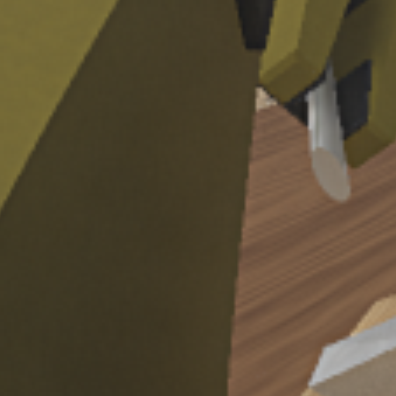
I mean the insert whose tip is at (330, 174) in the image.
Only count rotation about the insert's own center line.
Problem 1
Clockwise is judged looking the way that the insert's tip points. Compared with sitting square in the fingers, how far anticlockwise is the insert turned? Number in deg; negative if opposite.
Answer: 19.3
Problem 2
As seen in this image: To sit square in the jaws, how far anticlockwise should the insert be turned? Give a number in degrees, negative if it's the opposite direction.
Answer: 19.3
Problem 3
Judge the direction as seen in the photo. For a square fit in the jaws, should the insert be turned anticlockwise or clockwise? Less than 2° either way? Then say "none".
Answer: anticlockwise
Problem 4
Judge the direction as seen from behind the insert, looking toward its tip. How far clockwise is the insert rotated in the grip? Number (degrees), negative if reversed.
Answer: -19.3
